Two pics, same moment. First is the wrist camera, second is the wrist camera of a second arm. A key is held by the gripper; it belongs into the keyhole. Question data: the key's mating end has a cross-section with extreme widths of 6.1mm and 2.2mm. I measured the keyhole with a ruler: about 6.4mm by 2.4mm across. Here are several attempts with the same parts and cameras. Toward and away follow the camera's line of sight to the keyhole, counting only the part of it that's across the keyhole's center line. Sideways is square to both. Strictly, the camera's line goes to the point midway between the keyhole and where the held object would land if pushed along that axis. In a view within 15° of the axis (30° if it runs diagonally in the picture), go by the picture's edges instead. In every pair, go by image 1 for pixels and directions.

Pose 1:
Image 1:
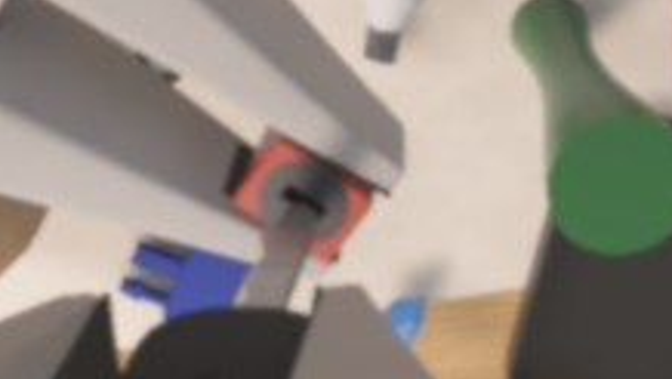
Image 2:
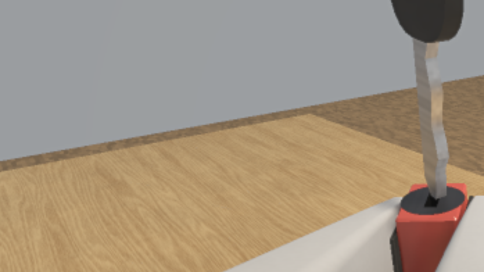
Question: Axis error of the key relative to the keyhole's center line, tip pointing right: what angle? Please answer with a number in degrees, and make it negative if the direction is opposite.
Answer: 3
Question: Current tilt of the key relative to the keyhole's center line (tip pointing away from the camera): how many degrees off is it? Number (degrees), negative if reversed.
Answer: -1
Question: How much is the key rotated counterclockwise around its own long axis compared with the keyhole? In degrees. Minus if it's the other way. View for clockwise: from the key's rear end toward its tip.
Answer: 38
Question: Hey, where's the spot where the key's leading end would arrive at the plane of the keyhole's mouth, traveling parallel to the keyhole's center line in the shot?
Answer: (298, 209)
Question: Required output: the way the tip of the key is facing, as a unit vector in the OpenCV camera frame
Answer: [0.06, -0.37, 0.93]
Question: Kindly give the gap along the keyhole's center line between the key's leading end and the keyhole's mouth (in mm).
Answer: 0.9 mm

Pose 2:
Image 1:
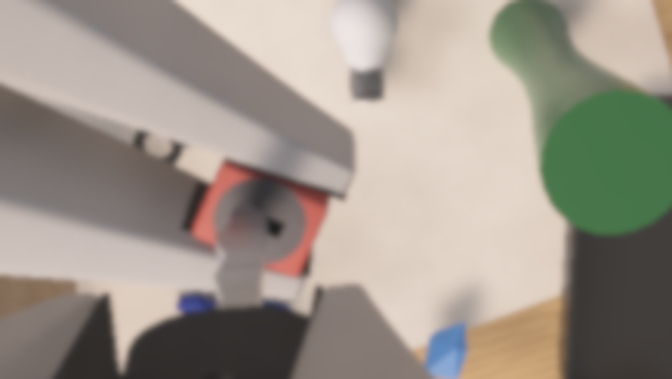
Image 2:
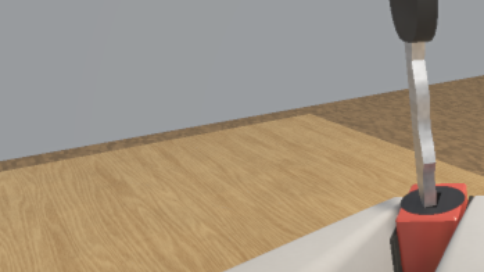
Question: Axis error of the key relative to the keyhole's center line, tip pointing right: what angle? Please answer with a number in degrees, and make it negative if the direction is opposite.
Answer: -5
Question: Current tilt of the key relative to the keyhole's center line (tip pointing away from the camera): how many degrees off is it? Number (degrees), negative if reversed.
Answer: -1
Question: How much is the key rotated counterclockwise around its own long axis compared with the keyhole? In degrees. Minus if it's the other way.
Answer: 26
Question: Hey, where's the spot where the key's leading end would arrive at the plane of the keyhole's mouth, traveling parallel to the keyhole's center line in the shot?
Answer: (243, 212)
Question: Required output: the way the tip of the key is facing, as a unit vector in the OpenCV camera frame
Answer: [-0.11, -0.36, 0.92]
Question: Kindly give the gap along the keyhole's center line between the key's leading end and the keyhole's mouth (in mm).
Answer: 0.3 mm

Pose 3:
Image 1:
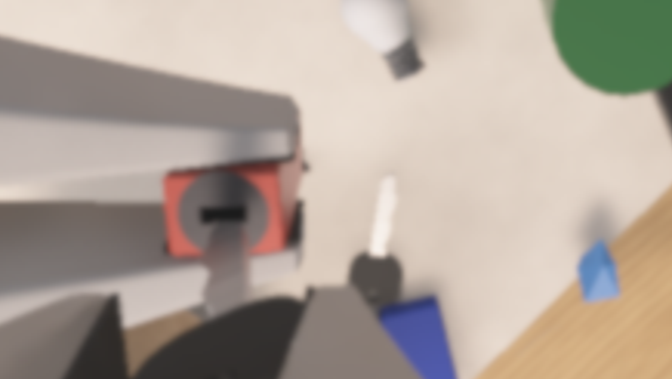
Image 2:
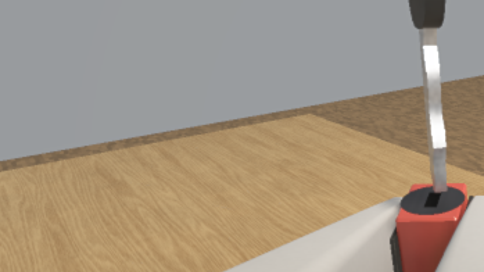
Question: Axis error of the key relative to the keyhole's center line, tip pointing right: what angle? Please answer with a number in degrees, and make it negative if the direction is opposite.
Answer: -8
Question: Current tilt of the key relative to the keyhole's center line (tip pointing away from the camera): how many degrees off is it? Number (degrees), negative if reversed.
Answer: 4
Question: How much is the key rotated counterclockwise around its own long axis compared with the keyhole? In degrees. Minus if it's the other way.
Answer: 21
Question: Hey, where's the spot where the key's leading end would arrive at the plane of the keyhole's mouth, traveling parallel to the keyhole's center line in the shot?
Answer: (225, 226)
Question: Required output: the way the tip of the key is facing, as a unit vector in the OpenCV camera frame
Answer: [-0.17, -0.31, 0.93]
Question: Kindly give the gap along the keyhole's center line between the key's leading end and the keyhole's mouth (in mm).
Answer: 1.9 mm

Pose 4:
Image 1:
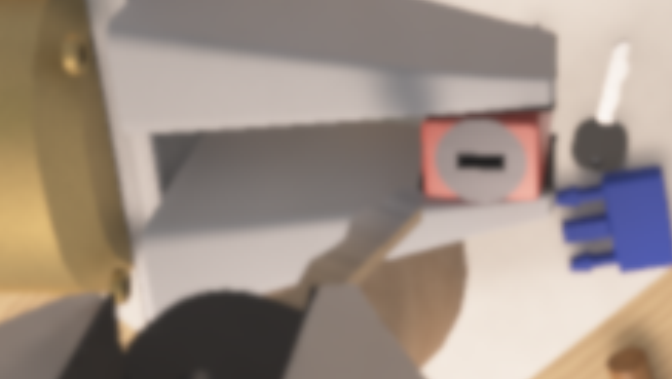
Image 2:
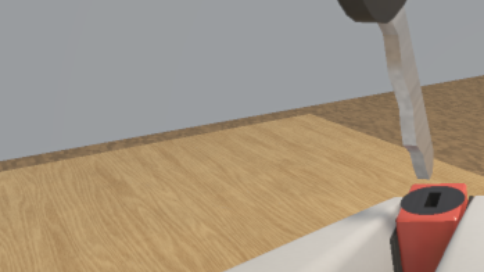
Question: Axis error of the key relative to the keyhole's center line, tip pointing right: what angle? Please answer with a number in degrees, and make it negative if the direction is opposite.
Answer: 16
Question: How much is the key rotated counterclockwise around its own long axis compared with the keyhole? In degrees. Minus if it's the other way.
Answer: -9
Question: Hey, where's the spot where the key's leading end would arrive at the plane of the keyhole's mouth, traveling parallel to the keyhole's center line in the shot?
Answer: (423, 164)
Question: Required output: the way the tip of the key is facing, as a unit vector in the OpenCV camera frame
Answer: [0.43, -0.42, 0.80]
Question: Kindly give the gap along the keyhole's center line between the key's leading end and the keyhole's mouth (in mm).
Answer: 8.5 mm

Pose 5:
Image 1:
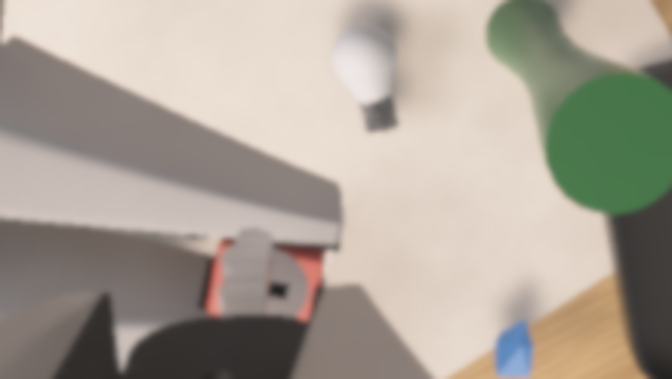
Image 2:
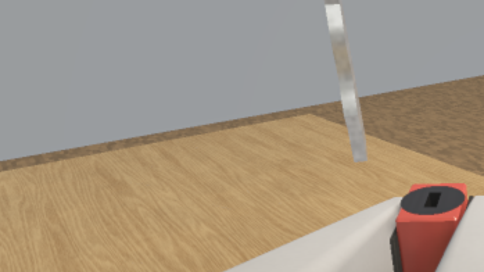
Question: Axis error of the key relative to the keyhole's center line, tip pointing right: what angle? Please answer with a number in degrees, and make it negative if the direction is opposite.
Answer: -2
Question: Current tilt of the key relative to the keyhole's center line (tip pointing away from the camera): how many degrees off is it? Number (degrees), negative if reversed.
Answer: 2
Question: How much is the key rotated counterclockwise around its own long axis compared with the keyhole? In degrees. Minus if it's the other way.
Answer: 13
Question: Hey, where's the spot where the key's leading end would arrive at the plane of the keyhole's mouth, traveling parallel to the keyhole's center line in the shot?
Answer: (257, 210)
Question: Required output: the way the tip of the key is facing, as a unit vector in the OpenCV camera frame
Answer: [-0.09, -0.30, 0.95]
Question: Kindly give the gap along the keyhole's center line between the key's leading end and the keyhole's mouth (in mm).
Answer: 9.7 mm

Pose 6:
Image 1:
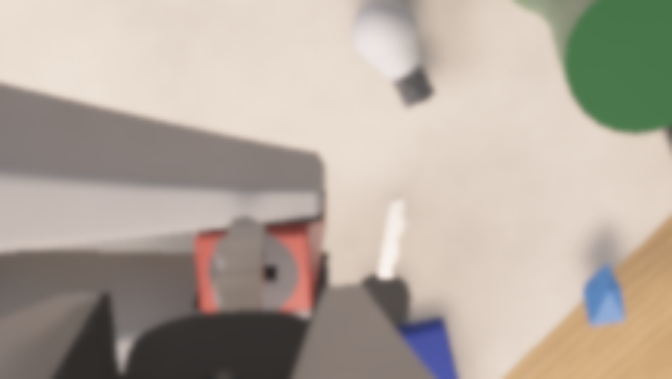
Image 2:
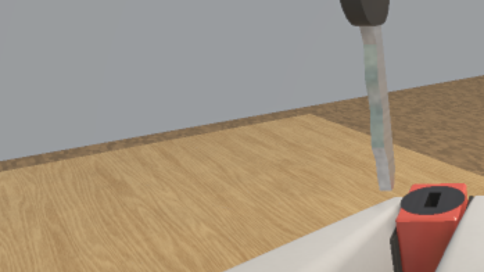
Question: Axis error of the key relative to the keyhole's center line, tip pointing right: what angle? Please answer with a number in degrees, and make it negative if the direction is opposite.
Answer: -5
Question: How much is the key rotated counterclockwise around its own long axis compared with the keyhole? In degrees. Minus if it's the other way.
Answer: 0
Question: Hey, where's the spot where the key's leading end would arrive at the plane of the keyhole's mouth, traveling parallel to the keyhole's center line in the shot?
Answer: (244, 216)
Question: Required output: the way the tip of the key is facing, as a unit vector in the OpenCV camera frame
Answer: [-0.12, -0.33, 0.94]
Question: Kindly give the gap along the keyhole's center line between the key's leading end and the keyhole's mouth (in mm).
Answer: 2.8 mm
